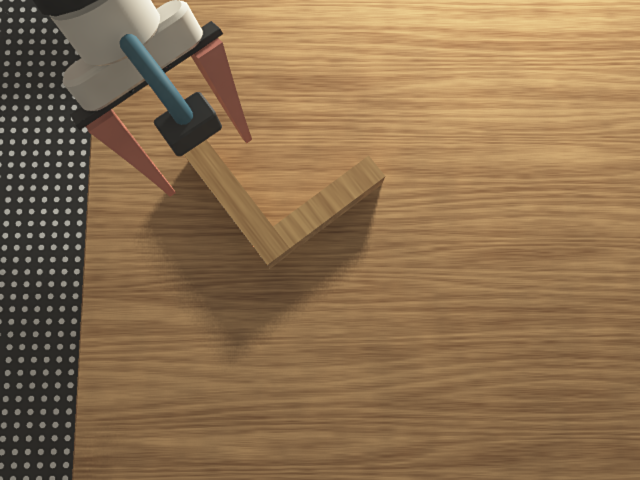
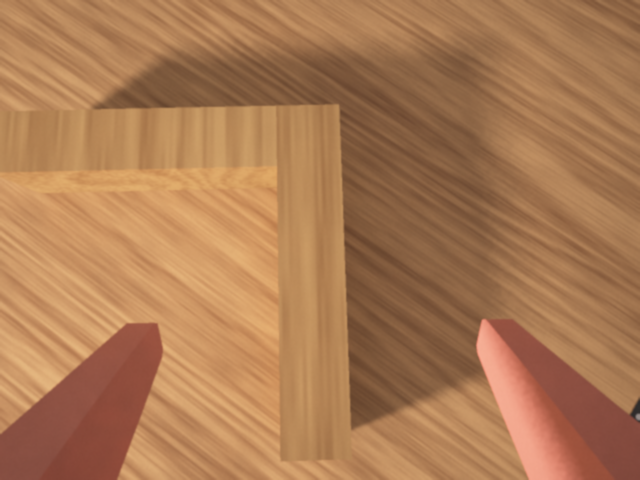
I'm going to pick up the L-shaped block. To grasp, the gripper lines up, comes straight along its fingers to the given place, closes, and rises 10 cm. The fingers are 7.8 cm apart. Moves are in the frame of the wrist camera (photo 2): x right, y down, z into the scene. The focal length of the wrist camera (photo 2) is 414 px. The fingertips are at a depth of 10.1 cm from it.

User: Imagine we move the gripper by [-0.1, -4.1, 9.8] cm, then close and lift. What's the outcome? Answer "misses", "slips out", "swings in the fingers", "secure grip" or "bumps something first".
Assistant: secure grip
